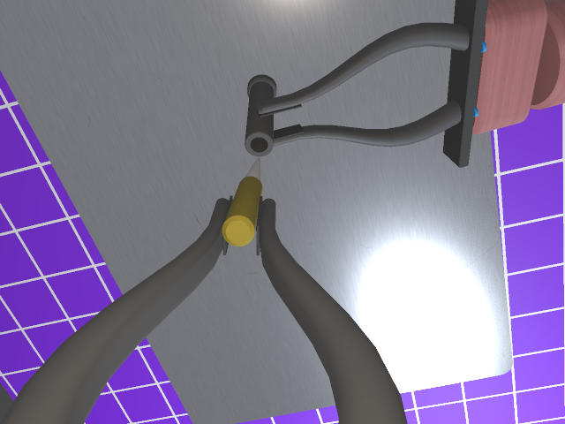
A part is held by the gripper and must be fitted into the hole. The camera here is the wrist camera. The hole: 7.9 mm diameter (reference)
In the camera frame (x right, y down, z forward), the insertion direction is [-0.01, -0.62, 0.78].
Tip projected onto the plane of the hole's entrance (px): (259, 142)
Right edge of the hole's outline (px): (267, 145)
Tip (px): (258, 159)

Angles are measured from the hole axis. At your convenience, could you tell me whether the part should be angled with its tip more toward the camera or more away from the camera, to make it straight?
Toward
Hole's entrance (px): (259, 144)
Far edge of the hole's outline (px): (258, 152)

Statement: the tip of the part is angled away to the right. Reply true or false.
true
